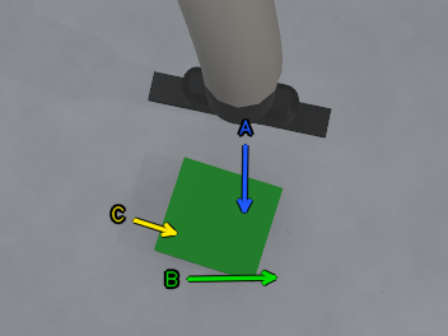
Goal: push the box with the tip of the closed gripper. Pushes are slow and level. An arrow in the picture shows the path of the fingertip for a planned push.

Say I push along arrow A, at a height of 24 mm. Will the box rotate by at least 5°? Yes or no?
Yes
